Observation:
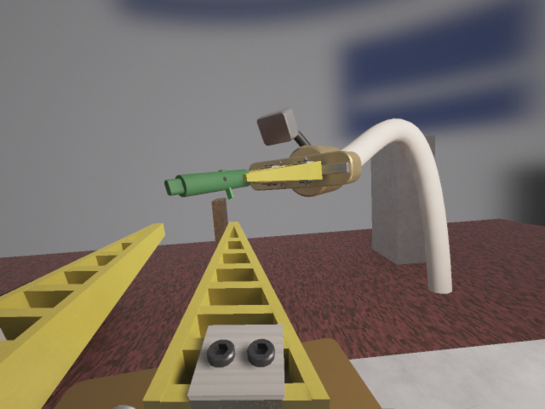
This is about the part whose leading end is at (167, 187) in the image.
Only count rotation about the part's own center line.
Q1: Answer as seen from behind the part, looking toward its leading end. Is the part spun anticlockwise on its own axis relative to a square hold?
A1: no
